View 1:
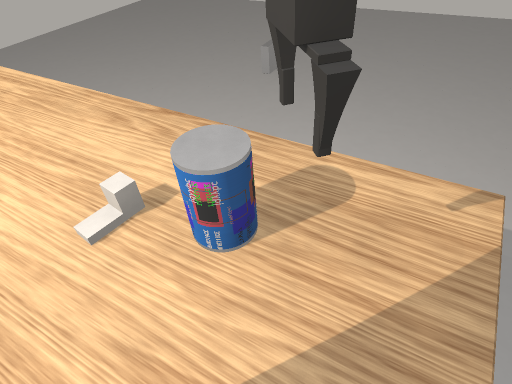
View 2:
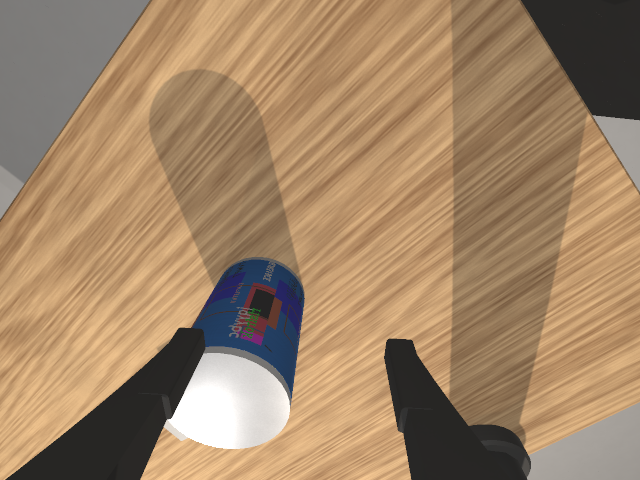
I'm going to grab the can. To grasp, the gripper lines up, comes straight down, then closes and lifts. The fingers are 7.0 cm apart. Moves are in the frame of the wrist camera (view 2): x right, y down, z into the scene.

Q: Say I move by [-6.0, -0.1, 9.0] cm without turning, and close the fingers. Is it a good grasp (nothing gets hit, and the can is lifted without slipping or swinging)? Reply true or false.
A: false

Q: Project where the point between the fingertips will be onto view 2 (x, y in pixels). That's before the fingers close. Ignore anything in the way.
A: [212, 299]

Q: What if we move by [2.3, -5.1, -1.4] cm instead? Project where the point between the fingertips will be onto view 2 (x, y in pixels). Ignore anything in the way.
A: [357, 208]

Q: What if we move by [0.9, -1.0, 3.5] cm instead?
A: [317, 301]

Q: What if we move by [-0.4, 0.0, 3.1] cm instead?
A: [290, 324]

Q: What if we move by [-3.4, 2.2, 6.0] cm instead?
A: [241, 351]

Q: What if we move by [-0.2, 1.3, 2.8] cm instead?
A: [295, 353]

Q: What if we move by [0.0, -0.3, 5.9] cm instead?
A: [302, 307]

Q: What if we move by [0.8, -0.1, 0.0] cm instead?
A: [315, 341]

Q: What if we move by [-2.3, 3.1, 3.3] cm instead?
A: [252, 387]
